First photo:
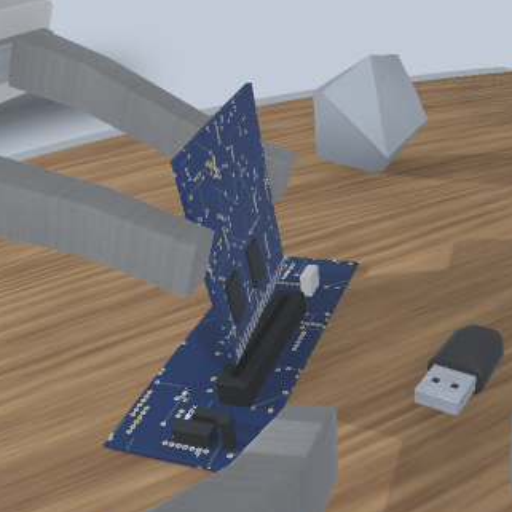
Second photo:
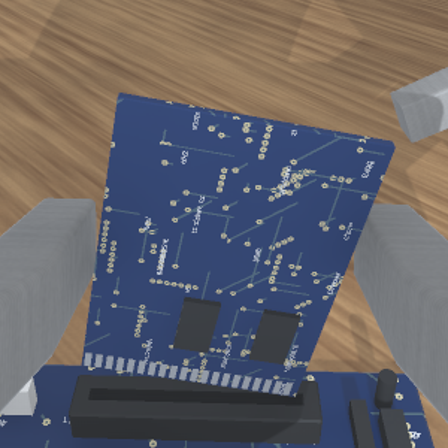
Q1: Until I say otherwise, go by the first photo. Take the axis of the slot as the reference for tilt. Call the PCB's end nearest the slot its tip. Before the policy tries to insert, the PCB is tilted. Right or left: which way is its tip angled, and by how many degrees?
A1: Right, 5 degrees

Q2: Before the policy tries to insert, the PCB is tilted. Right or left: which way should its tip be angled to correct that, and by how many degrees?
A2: Left, 5 degrees

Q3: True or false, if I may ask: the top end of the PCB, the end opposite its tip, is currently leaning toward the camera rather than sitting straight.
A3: True

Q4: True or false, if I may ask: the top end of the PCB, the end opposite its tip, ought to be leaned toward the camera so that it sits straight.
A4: False

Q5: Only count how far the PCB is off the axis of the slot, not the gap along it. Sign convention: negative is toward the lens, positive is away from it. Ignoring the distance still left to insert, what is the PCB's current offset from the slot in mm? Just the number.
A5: 1.2

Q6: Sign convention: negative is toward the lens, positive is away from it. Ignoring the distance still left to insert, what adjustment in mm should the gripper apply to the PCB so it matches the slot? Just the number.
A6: -1.2
